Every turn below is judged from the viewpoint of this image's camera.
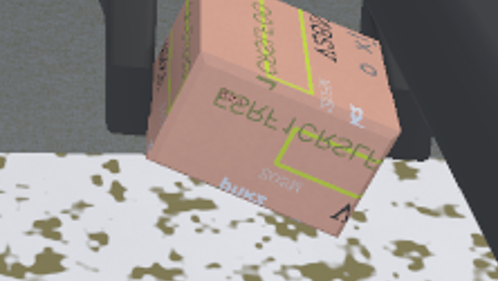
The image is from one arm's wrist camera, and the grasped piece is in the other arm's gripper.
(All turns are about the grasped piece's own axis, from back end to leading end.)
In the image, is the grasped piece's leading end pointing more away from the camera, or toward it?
Toward
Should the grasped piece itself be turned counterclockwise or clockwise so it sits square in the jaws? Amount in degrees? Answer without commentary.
Counterclockwise, 21 degrees
